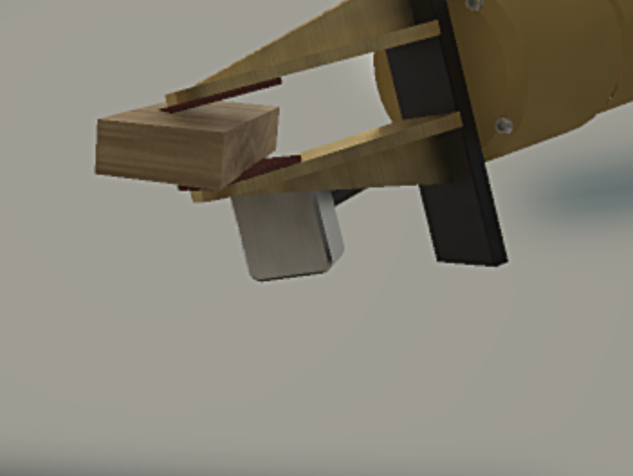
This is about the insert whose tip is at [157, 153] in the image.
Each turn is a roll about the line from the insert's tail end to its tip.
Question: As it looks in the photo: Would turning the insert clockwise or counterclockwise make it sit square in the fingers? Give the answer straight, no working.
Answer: Counterclockwise
